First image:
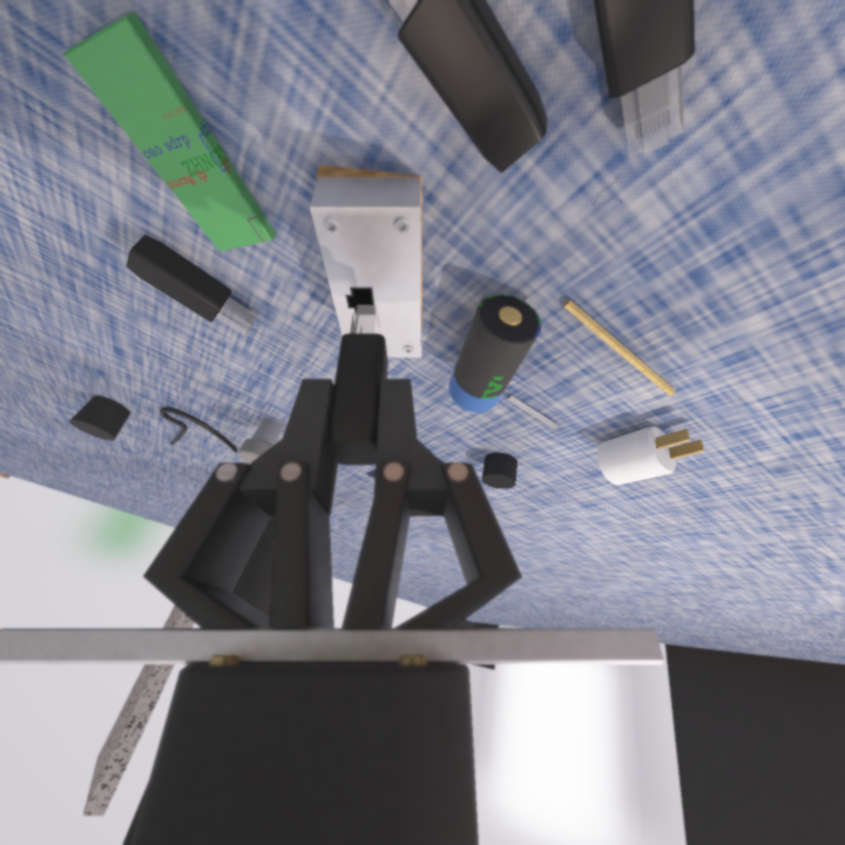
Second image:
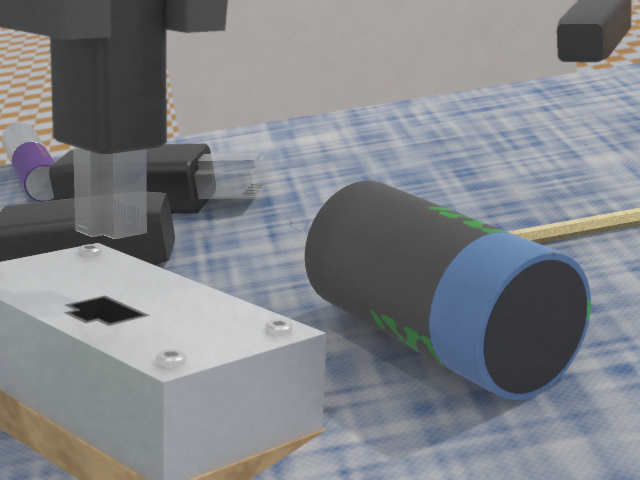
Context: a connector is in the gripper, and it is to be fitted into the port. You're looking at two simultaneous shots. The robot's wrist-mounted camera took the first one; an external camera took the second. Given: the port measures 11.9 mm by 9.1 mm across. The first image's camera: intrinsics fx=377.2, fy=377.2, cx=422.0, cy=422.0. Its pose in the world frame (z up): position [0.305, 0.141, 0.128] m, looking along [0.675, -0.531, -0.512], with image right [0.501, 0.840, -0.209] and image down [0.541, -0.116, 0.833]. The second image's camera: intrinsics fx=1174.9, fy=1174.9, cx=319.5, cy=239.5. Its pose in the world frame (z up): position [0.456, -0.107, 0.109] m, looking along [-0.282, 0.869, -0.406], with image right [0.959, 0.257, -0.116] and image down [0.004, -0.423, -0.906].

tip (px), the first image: [369, 317]
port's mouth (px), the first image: [363, 301]
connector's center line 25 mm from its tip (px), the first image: [363, 373]
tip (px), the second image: [111, 229]
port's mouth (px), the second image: [106, 310]
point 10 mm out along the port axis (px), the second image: [105, 253]
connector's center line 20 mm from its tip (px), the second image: [109, 113]
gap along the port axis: 12.8 mm
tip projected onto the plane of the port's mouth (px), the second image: [111, 300]
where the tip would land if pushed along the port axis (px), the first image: [372, 293]

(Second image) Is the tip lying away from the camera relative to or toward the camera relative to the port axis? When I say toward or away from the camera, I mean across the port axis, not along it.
away

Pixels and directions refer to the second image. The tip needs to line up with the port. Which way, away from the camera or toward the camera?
toward

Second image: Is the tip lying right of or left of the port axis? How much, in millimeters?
0.9 mm right

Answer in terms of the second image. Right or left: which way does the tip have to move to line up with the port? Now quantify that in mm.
0.9 mm left
